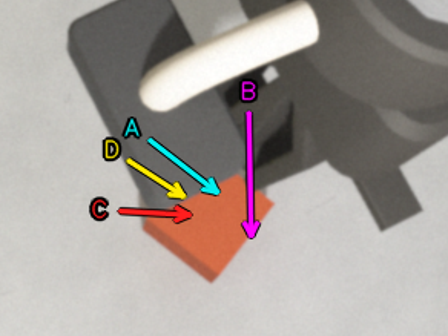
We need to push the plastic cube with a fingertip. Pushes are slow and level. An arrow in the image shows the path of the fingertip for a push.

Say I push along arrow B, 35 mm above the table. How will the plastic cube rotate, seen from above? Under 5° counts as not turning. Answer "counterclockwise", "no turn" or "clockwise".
clockwise
